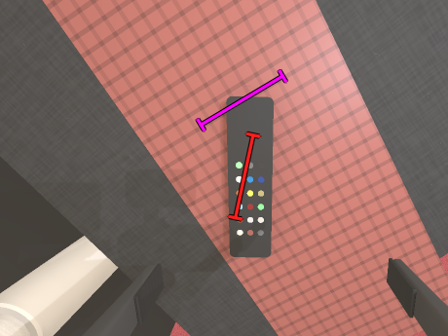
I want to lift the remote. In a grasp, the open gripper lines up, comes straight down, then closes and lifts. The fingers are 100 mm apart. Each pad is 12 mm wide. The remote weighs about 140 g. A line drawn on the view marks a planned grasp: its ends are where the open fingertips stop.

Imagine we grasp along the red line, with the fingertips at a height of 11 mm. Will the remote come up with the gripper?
No
